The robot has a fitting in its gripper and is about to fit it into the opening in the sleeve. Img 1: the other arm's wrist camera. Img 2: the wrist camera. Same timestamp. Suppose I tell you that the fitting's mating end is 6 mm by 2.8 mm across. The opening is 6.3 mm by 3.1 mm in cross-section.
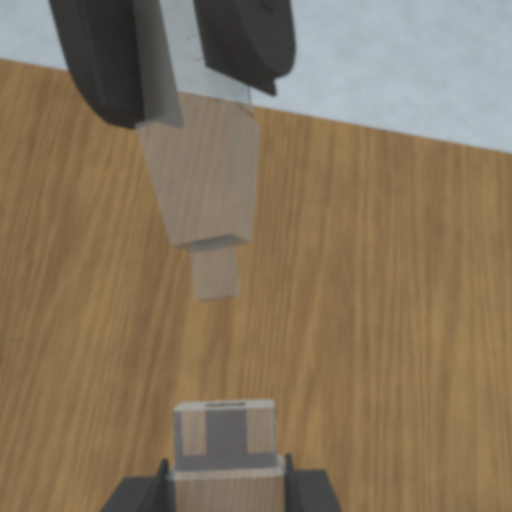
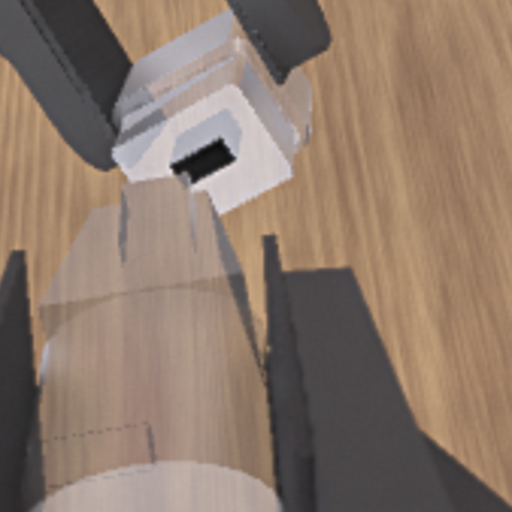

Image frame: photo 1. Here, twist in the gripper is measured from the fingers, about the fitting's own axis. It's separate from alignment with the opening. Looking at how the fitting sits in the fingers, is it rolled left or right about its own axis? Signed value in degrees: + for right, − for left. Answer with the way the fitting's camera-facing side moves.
7
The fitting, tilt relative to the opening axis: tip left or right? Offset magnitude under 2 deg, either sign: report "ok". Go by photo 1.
Right
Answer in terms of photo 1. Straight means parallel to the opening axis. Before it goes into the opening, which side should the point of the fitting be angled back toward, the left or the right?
It should be angled back toward the left.
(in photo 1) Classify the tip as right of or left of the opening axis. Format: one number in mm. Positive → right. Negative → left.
-0.6
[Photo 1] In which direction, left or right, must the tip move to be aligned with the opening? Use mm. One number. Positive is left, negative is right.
-0.6
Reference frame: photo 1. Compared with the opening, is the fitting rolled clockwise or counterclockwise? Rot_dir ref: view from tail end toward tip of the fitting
Clockwise
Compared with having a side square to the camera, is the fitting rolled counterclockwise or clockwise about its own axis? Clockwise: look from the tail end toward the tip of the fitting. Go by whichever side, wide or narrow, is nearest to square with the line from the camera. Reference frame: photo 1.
Clockwise
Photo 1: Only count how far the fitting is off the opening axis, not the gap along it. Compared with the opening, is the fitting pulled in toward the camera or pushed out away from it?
Pulled in
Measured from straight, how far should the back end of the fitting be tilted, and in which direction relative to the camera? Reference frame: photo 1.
5°, toward the camera
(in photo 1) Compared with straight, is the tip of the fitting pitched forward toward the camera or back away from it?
The tip is pitched forward toward the camera.
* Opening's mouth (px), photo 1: [225, 404]
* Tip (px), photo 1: [217, 298]
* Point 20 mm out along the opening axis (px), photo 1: [220, 275]
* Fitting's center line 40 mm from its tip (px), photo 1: [189, 25]
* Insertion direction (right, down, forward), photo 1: [0.03, 1.00, 0.09]
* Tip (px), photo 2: [158, 191]
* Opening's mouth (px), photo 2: [202, 163]
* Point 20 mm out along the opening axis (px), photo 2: [181, 255]
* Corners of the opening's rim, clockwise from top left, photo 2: [168, 165], [220, 136], [237, 160], [184, 189]
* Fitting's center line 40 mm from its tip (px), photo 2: [150, 480]
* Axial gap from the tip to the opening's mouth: 16.2 mm
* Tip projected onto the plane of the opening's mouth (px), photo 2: [178, 122]
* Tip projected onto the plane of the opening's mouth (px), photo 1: [221, 408]
